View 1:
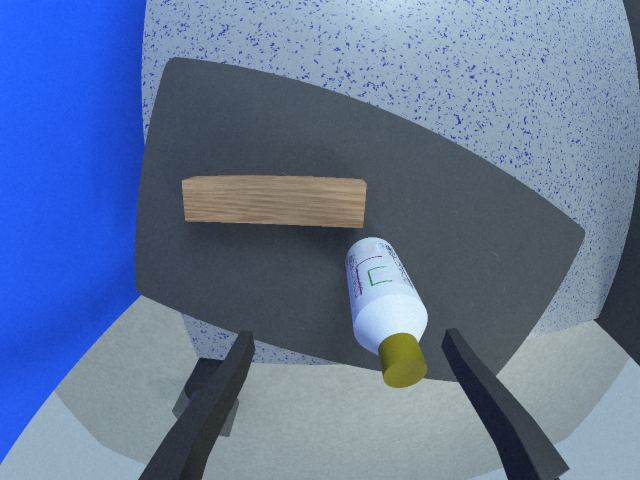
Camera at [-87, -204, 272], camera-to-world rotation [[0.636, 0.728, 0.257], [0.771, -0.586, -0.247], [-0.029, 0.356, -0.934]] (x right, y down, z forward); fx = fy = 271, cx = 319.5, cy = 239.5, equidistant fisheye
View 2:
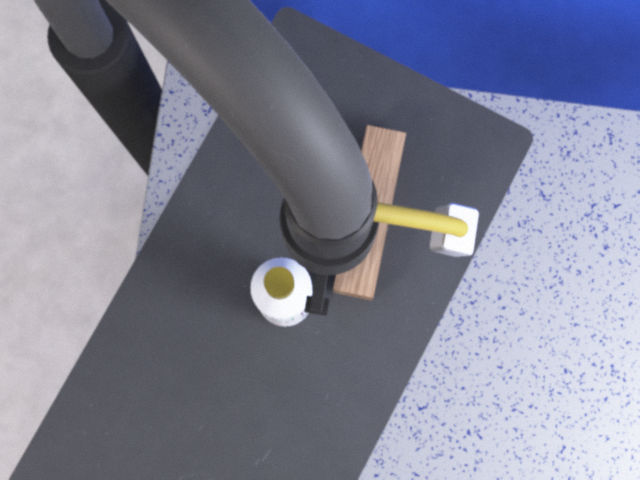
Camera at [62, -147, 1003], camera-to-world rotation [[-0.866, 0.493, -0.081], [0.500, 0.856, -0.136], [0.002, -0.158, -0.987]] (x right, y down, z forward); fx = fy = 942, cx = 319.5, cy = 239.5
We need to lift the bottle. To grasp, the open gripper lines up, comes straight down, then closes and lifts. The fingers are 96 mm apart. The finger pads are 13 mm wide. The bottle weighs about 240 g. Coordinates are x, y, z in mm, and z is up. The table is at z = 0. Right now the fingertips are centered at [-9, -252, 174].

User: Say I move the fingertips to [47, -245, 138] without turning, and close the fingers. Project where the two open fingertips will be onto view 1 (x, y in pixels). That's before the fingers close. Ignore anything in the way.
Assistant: [333, 350] and [464, 342]

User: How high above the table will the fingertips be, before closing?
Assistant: 138 mm

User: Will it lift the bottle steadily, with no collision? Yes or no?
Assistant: Yes

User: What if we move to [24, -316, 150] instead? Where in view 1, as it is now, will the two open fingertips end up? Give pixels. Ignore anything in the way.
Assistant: [236, 381] and [370, 386]

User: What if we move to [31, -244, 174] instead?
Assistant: [317, 377] and [478, 364]
